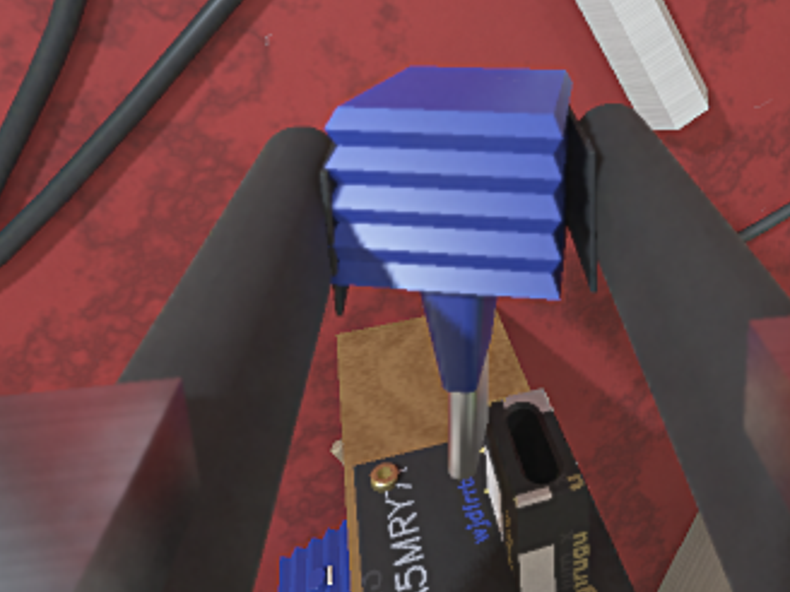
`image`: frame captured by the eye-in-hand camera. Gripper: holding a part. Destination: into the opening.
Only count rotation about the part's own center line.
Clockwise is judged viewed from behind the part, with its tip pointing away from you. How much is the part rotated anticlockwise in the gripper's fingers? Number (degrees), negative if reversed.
-12.5
